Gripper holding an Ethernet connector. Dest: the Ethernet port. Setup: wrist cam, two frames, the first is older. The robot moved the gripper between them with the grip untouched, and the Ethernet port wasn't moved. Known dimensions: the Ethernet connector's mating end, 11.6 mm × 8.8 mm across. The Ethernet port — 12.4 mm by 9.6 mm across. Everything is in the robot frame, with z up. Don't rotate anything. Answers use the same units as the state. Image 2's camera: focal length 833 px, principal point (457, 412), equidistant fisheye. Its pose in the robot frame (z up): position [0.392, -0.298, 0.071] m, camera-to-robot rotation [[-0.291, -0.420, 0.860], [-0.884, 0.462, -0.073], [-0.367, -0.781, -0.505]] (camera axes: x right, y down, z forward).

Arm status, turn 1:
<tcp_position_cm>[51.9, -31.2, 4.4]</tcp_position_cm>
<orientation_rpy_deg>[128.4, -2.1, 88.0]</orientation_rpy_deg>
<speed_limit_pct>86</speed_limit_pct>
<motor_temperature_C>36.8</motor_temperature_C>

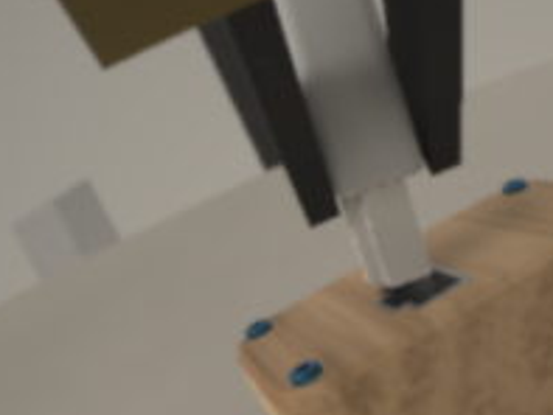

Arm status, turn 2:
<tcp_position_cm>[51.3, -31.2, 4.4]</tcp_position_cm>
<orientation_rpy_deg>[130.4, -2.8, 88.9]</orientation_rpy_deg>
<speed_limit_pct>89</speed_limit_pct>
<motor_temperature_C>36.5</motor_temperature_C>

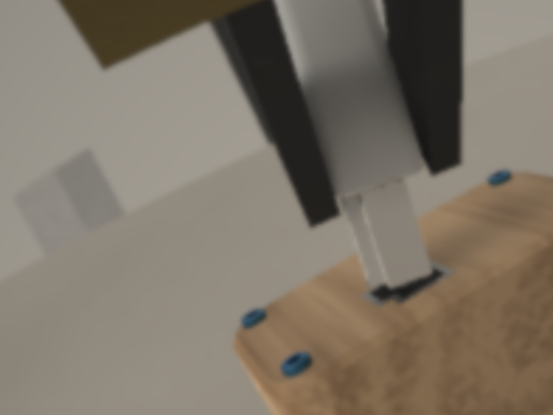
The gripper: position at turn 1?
[51.9, -31.2, 4.4]
